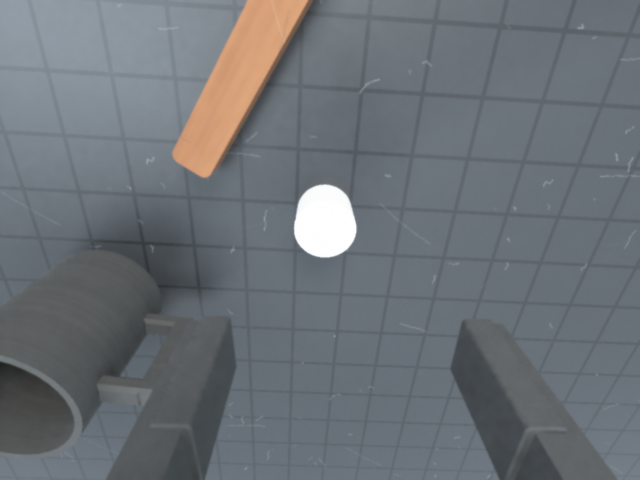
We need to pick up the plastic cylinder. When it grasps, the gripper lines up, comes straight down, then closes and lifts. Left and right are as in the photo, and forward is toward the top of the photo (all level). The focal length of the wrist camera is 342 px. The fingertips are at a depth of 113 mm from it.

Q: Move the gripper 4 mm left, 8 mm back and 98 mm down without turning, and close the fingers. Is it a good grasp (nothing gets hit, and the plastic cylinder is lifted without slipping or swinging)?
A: Yes

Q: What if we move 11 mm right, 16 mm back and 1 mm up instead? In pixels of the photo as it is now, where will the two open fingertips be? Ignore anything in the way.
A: (270, 379) and (480, 381)

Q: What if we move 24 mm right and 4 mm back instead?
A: (306, 352) and (523, 354)
